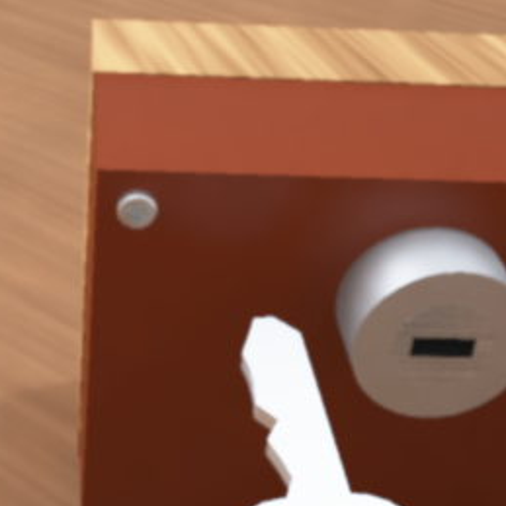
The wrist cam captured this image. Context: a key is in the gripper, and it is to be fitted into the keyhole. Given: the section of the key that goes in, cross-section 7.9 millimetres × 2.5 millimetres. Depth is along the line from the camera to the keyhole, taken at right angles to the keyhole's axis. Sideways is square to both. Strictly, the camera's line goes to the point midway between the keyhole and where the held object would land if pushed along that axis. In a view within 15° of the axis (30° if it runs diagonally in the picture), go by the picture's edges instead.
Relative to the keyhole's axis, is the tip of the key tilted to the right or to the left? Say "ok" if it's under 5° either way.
ok
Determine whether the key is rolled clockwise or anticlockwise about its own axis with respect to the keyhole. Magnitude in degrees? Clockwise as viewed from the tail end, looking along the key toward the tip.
Anticlockwise, 3°
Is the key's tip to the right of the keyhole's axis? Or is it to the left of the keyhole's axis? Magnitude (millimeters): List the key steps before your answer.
Tip at (262, 325), keyhole at (442, 347)
Gap along the axis ≈ 2.9 mm
Pushed straight in, it lands at (259, 311)
Its miss has a component of 161.1 px to the left
Scale that way ≈ 7.75 px/mm
Offset = 161.1 / 7.75 = 20.8 mm
So: Left, 20.8 mm
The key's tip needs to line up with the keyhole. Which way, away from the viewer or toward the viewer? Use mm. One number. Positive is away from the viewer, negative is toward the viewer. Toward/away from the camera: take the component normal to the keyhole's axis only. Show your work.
Tip at (262, 325), keyhole at (442, 347)
Gap along the axis ≈ 2.9 mm
Pushed straight in, it lands at (259, 311)
Its miss has a component of 89.5 px toward the viewer
Scale that way ≈ 6.05 px/mm
Offset = 89.5 / 6.05 = 14.8 mm
So: 14.8
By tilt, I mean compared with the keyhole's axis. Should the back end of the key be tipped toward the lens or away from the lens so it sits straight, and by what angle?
Toward the lens, 9°
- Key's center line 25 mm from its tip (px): (307, 489)
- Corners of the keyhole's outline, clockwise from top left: (413, 337), (476, 338), (471, 357), (408, 356)
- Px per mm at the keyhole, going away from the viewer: 5.8
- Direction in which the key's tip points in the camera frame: [-0.10, -0.61, 0.79]
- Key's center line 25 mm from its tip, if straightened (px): (295, 467)
